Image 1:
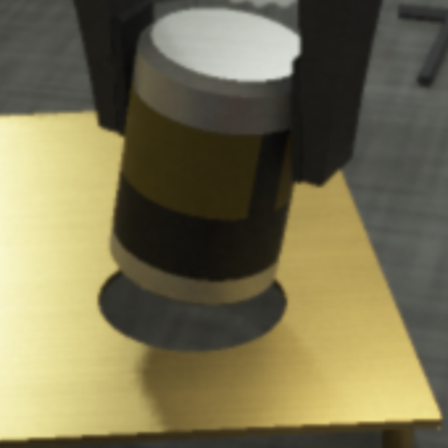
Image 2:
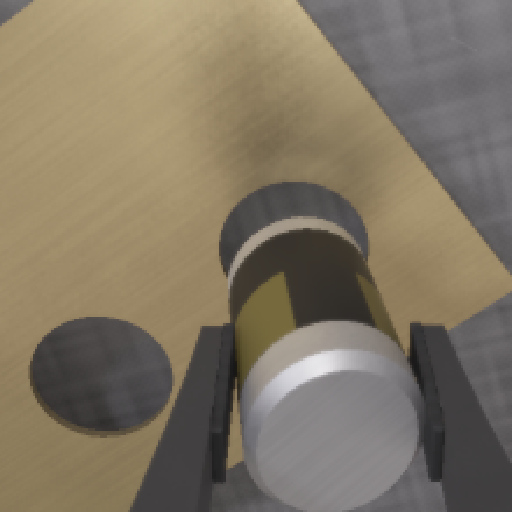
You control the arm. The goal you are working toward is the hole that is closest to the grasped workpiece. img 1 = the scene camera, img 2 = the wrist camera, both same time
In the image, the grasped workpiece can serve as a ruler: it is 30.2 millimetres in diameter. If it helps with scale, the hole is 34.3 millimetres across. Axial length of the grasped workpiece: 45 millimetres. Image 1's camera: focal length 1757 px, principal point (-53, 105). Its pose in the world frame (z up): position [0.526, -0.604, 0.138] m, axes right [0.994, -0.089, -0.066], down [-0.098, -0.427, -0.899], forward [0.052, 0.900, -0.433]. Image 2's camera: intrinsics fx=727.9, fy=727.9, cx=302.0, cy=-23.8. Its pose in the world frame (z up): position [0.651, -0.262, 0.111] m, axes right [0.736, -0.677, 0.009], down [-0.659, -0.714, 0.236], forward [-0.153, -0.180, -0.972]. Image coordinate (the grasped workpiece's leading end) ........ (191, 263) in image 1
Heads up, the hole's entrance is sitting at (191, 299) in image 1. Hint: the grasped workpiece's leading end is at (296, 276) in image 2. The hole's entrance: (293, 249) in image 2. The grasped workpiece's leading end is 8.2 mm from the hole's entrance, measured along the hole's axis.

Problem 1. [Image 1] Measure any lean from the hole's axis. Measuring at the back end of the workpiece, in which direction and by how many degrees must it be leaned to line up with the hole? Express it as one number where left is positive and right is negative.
+9°
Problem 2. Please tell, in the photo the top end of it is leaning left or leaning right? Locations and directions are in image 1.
right
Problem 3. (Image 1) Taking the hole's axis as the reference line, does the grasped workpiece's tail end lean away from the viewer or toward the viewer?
Toward
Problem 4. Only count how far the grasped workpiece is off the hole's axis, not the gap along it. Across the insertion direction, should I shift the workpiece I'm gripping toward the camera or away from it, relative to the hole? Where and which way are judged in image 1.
I should shift it away from the camera.
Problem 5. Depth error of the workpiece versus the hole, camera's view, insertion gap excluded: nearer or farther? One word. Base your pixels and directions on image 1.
nearer
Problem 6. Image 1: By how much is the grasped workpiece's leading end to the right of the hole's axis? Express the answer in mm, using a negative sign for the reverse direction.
0
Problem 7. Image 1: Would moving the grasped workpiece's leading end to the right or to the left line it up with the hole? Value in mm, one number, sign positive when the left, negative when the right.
0
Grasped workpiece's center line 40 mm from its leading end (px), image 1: (225, 67)
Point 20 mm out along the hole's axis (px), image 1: (190, 203)
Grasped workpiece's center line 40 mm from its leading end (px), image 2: (332, 420)
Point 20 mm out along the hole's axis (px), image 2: (293, 308)
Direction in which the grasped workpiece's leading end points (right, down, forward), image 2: [-0.16, -0.19, 0.97]
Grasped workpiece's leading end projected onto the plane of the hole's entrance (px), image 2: (296, 253)
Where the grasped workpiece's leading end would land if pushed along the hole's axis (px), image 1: (191, 302)
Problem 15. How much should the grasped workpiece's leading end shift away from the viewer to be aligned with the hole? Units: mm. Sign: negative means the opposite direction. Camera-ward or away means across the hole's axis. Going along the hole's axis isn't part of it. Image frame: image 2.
-1
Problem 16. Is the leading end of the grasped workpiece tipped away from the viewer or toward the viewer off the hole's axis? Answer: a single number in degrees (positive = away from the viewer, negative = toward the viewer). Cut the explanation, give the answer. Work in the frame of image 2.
+2
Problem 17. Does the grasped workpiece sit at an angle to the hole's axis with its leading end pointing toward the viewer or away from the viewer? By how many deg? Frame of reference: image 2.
Away, 2°
